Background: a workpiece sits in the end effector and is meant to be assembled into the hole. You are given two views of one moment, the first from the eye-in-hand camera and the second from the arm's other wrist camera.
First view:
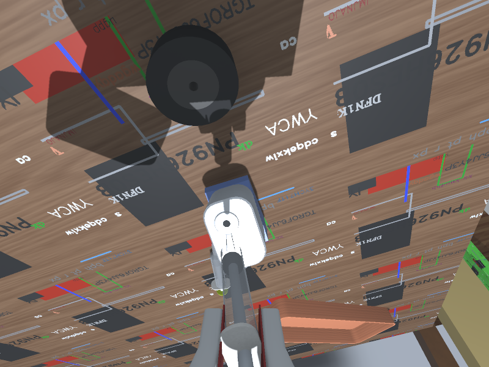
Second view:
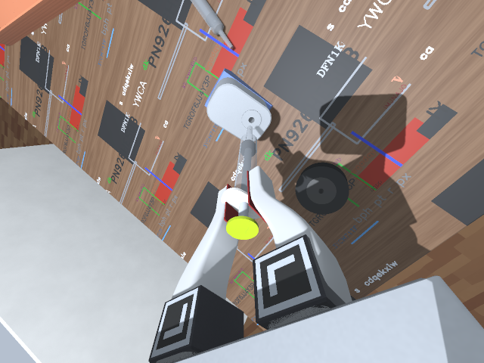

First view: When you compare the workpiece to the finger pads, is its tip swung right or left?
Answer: left
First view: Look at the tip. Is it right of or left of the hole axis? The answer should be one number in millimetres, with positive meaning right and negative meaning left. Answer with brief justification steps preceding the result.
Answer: Tip at [228, 234], hole at [226, 223]
Gap along the axis ≈ 15.5 mm
Pushed straight in, it lands at [230, 224]
Its miss has a component of 4.1 px right
Scale that way ≈ 1.45 px/mm
Offset = 4.1 / 1.45 = 2.8 mm
So: +2.8
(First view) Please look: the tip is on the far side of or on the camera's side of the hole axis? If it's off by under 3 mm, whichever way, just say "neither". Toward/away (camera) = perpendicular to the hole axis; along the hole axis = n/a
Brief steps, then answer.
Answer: The first view: tip at [228, 234], hole at [226, 223]
The second view: tip at [249, 127], hole at [251, 120]
Let g be the gap along the axis, d the offset away from the first view's camera, and s the offset to the right in the first view
s ≈ 2.8 mm
In the first view it looks 6.6 mm out along the axis: 0.41 g + 0.91 d - 0.02 s = 6.6
In the second view it looks 5.4 mm out along the axis: 0.32 g - 0.93 d + 0.19 s = 5.4
Solving: g = 15.8 mm, d = 0.2 mm
So: neither
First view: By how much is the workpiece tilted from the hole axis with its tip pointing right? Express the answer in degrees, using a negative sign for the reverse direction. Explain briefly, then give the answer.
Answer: Tip at [228, 234]
50 mm back along its center line: [235, 283]
If it were straight, that would be at [220, 283]
The difference has a component of 14.5 px right
At about 2.17 px/mm, that's 14.5 / 2.17 = 6.7 mm
Its back end leans asin(6.7 / 50) = 8° that way, so its tip points left
So: -8
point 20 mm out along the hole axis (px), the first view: [223, 236]
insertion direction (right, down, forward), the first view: [0.03, -0.27, 0.96]
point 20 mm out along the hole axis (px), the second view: [253, 128]
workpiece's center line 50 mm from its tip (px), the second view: [247, 162]
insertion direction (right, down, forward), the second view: [-0.05, -0.56, 0.83]
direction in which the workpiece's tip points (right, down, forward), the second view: [0.06, -0.62, 0.78]
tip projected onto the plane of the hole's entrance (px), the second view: [248, 121]
